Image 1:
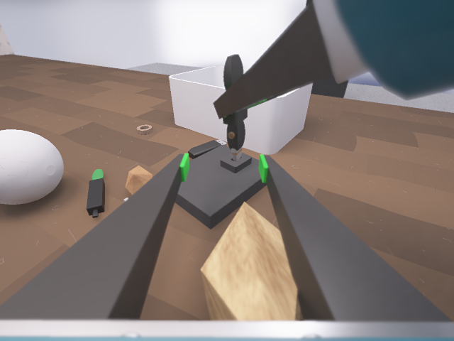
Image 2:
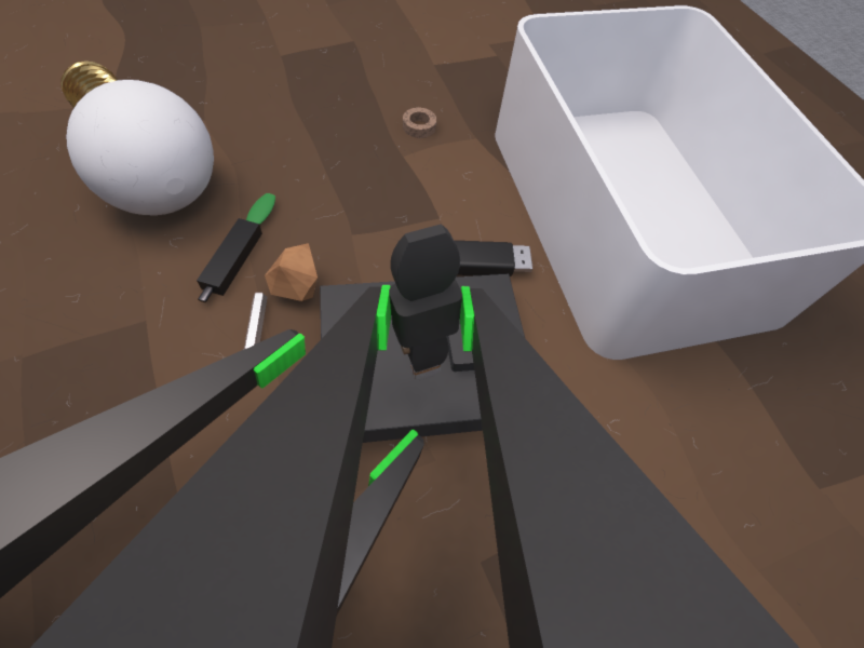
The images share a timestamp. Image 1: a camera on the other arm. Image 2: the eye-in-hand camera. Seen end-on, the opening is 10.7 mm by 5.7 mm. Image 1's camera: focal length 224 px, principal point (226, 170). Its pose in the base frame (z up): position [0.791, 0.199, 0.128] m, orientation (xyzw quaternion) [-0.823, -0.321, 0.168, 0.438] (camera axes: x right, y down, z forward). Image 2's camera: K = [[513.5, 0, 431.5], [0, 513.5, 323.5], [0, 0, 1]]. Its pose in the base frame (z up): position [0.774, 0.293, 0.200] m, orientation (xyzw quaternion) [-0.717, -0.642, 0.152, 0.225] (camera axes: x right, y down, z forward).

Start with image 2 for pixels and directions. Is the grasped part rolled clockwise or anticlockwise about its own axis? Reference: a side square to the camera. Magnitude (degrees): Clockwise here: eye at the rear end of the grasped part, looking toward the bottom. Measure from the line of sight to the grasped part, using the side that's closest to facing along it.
20 deg anticlockwise
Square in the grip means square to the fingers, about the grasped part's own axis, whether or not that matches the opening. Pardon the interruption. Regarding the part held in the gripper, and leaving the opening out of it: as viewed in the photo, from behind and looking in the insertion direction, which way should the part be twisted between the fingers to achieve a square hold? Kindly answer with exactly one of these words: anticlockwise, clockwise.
clockwise
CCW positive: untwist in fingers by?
-21°
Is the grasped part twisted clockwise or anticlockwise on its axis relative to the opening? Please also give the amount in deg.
13 deg anticlockwise
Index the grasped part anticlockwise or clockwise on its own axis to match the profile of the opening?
clockwise
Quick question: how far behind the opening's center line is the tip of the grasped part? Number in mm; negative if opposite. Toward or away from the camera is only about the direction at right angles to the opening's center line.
-30.1
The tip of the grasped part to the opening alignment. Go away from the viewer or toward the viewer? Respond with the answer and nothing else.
away
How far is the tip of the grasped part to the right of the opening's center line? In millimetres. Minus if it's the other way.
-16.7
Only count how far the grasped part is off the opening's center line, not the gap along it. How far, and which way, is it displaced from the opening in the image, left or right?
16.7 mm left
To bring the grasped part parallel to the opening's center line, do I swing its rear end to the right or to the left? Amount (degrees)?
4 deg right
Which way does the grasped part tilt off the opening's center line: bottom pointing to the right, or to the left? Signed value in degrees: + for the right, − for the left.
+4
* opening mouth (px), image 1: (236, 158)
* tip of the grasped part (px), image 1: (237, 159)
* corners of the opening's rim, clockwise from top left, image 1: (230, 159), (237, 155), (242, 157), (234, 161)
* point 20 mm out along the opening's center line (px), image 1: (236, 138)
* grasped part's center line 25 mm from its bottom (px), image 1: (235, 129)
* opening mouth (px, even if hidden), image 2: (479, 340)
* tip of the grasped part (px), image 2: (425, 375)
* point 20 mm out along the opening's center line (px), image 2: (487, 314)
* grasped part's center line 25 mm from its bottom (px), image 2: (425, 337)
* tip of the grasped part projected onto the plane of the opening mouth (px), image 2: (422, 397)
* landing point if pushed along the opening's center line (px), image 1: (236, 180)
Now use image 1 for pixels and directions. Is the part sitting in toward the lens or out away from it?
in
